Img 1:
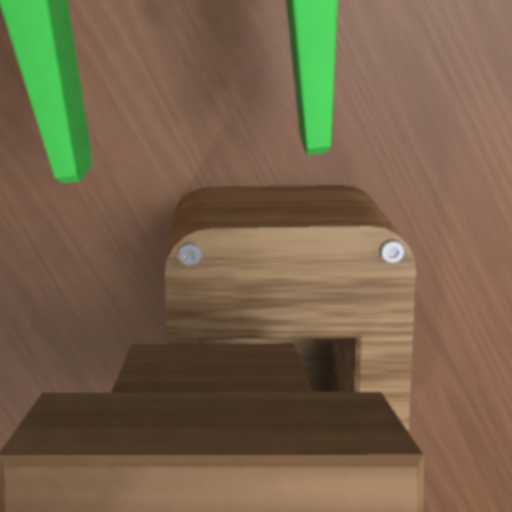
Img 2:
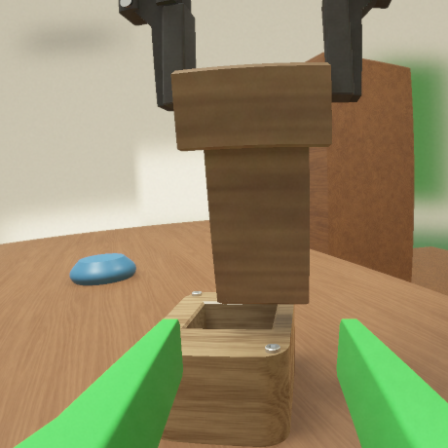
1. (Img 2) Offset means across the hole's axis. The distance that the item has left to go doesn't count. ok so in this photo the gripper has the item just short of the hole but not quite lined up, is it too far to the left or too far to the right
too far to the right
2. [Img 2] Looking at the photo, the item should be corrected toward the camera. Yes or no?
No
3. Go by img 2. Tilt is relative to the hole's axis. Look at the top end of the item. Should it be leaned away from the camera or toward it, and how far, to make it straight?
Away from the camera, 11.7 degrees
